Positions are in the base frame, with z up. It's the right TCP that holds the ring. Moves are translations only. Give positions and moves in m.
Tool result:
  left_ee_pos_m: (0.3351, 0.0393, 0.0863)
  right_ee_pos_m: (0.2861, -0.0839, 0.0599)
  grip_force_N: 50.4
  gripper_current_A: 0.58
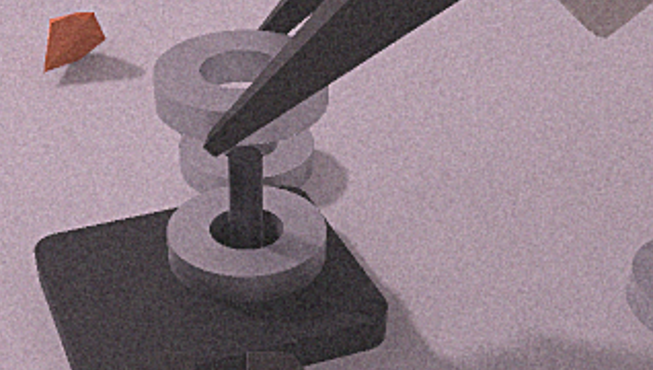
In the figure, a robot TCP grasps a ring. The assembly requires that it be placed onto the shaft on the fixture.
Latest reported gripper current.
0.58 A
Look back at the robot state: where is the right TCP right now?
(0.2861, -0.0839, 0.0599)
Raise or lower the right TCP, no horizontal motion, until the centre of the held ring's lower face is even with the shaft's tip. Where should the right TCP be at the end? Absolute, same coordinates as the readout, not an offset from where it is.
(0.2861, -0.0839, 0.0439)
